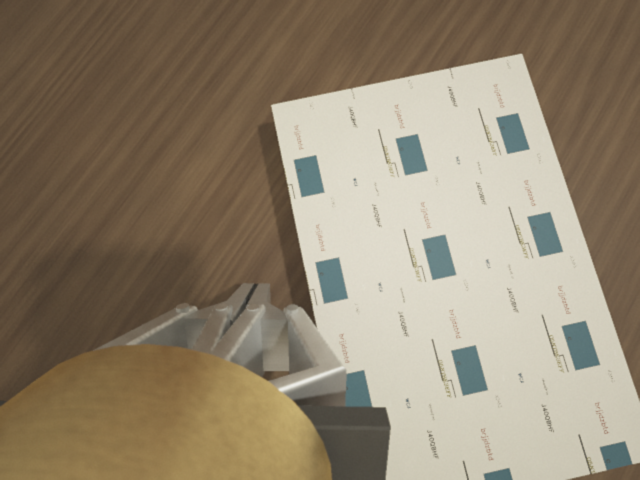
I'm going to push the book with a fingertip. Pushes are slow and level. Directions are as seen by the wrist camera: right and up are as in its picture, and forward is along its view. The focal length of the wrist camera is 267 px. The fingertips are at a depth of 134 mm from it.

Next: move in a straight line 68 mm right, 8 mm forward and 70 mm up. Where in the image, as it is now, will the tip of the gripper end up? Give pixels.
[388, 169]

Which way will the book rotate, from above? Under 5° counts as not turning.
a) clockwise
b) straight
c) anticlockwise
a
